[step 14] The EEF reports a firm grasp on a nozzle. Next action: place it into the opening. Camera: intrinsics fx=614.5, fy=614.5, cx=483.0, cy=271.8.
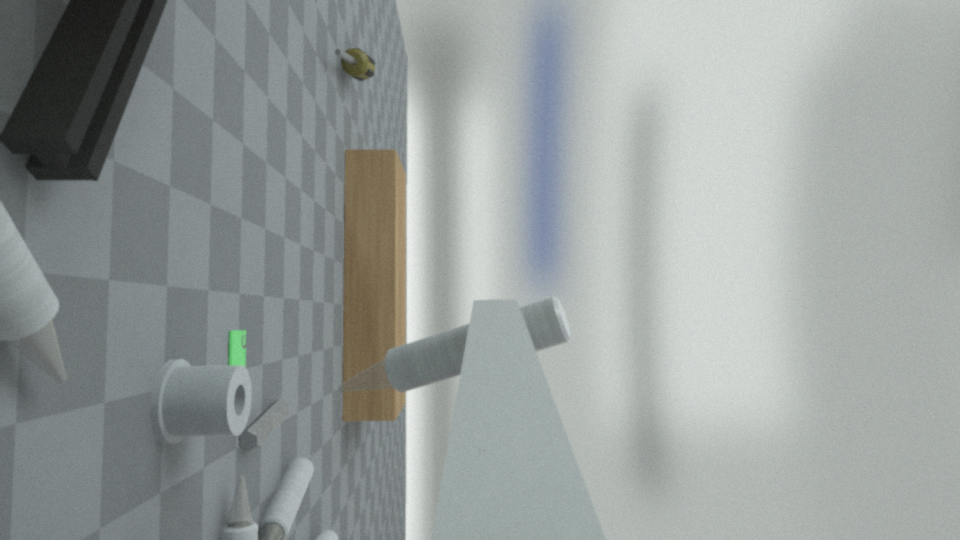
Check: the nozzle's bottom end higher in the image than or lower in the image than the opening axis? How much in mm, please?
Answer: 2.9 mm higher

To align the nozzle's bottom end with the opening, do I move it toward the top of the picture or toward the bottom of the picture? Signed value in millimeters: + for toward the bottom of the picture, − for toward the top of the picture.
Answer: 2.9

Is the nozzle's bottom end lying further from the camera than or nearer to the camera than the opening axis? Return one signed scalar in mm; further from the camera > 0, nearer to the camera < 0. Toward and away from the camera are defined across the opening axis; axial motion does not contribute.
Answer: -12.6

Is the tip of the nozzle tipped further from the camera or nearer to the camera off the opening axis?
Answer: Further

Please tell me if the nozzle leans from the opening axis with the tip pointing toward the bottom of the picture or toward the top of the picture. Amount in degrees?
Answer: 15 deg down

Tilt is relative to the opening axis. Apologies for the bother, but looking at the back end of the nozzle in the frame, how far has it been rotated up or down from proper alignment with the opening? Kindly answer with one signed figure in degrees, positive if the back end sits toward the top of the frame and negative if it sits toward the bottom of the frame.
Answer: +15°
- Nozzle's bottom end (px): [339, 388]
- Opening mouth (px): [239, 400]
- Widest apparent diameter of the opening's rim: 32 px
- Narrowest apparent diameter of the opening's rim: 11 px
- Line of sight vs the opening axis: 71 deg

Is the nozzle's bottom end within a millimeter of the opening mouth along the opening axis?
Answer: No
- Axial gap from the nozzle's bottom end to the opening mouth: 31.7 mm
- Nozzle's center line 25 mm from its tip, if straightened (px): [428, 387]
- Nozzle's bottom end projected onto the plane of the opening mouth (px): [224, 389]
